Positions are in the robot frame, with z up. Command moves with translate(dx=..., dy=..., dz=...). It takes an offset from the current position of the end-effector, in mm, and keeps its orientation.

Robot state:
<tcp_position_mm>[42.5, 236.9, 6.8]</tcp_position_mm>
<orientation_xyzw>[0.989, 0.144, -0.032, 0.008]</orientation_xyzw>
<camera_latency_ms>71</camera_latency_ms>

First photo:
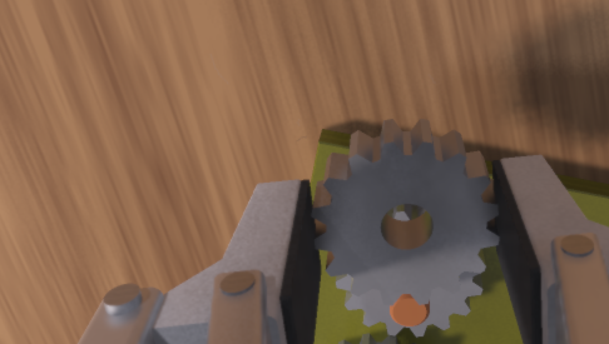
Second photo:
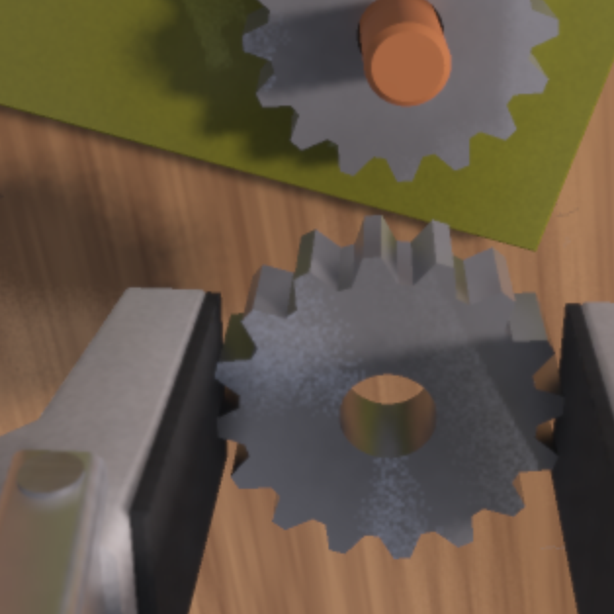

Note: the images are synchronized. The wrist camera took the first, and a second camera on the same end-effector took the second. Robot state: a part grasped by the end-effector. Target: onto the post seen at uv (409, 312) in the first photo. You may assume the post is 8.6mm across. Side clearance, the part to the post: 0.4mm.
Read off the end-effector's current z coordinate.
6.8
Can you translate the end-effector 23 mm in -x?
translate(dx=-23.0, dy=0.0, dz=0.0)
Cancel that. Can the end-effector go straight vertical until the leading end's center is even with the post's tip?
translate(dx=0.0, dy=0.0, dz=-5.2)
